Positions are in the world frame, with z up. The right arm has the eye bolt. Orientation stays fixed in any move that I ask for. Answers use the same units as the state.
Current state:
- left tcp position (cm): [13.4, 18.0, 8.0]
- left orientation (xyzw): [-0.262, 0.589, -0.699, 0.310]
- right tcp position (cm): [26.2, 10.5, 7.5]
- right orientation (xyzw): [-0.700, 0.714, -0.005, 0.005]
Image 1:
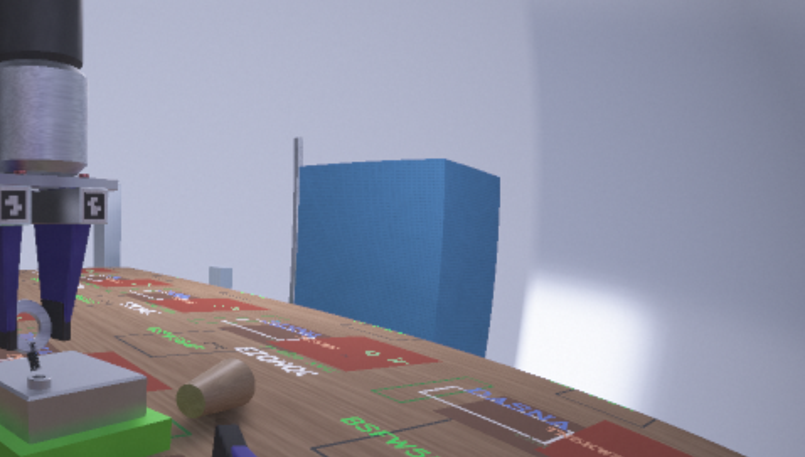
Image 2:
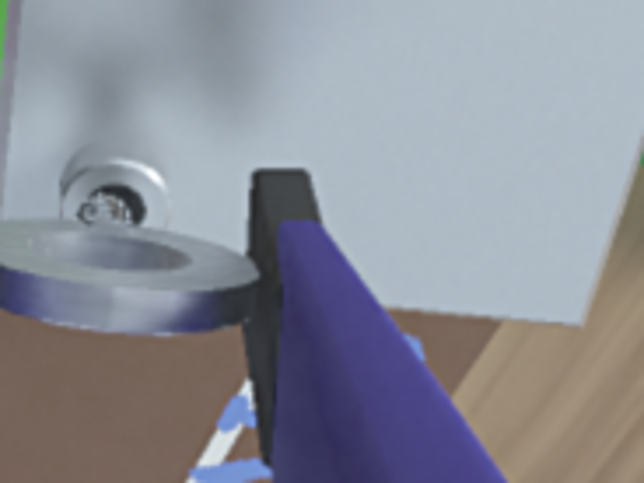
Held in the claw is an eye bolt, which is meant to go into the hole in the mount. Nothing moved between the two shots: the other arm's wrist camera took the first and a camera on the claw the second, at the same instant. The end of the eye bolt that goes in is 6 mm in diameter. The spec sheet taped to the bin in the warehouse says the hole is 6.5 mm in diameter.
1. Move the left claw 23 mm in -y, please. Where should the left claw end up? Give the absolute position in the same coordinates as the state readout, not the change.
[13.4, 15.7, 8.0]
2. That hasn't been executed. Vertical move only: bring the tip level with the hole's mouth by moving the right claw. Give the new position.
[26.2, 10.5, 7.2]
